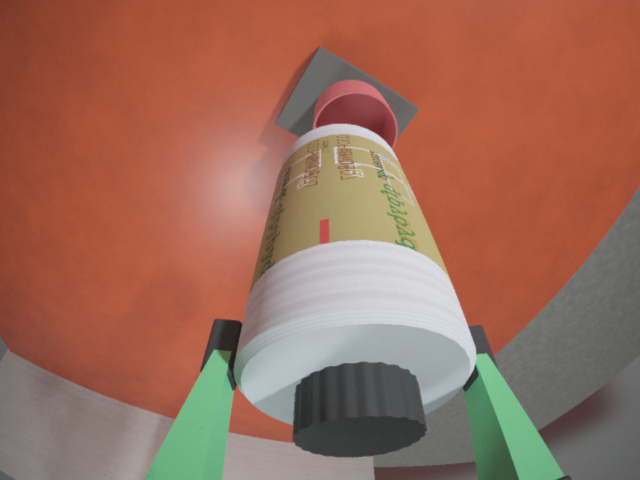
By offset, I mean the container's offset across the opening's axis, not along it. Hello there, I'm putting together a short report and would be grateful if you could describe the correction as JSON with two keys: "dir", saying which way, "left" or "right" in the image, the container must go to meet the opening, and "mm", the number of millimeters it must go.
{"dir": "right", "mm": 13.4}
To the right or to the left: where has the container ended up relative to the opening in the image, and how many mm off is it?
To the left, 13.4 mm
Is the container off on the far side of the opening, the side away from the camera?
No
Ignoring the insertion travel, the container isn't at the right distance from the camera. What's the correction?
Move it farther from the camera.
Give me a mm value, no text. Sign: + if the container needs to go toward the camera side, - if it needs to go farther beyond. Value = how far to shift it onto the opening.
-9.3
